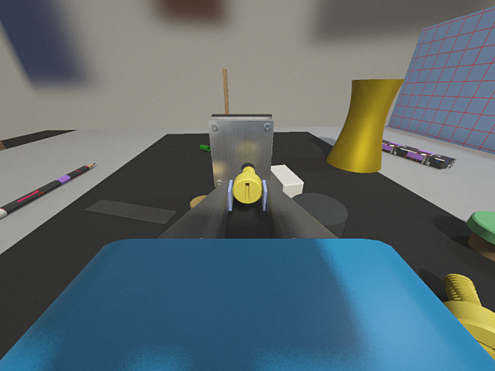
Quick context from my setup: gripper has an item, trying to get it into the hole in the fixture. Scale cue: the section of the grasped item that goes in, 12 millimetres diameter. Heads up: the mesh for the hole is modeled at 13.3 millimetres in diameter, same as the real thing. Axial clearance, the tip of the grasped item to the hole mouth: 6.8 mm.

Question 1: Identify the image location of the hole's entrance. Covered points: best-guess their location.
(247, 169)

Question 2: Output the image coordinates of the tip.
(248, 172)

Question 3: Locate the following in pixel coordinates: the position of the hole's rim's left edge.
(241, 169)

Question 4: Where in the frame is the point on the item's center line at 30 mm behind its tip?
(247, 187)

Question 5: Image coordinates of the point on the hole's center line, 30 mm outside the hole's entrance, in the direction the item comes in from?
(247, 183)

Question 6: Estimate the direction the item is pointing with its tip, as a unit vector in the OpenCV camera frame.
[0.03, -0.48, 0.88]

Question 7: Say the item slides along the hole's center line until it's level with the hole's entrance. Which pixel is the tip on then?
(248, 169)

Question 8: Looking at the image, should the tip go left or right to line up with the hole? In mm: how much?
left, 0.7 mm

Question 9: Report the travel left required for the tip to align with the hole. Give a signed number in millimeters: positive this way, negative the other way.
0.7

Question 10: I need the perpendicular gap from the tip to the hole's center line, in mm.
0.8 mm
